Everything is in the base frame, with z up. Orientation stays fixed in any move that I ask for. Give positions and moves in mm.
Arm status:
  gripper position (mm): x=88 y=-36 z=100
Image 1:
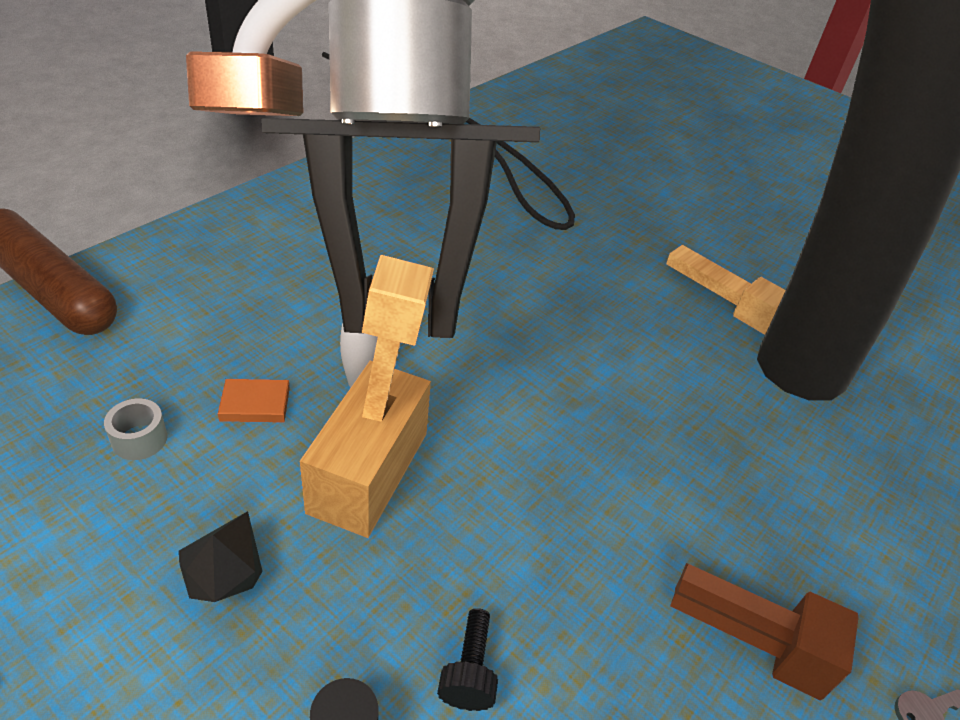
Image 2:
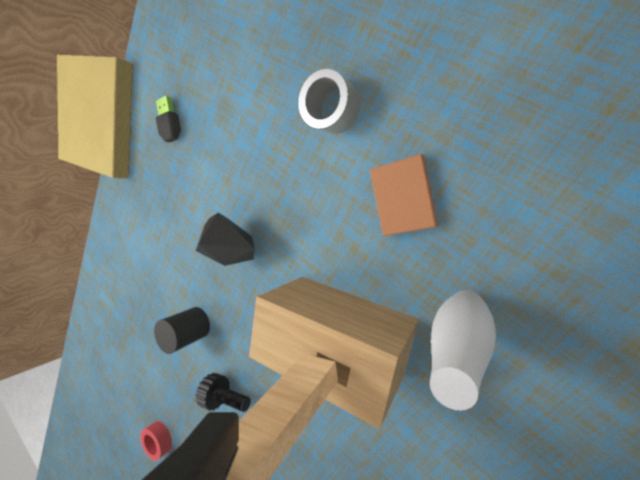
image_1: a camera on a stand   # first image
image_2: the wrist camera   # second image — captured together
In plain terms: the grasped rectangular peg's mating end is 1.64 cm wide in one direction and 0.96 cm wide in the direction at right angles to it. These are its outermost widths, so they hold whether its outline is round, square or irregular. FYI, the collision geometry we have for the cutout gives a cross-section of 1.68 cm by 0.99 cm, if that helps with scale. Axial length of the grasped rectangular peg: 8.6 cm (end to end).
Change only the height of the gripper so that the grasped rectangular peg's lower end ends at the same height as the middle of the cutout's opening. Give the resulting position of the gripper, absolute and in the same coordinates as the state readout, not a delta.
x=88 y=-36 z=97
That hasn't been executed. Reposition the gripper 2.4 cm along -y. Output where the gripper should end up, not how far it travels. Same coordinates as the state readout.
x=88 y=-60 z=100
